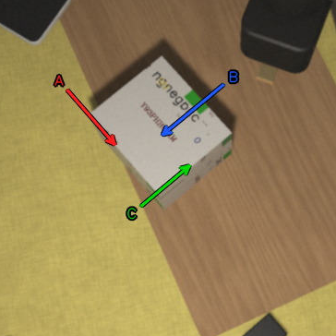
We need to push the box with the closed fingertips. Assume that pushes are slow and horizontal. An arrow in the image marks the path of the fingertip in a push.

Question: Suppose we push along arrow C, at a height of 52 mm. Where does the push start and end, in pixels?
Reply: From [141, 205] to [189, 166]

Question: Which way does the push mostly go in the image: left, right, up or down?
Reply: right

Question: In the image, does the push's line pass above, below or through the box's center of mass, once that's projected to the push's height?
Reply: Below it

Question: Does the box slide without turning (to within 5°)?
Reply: No
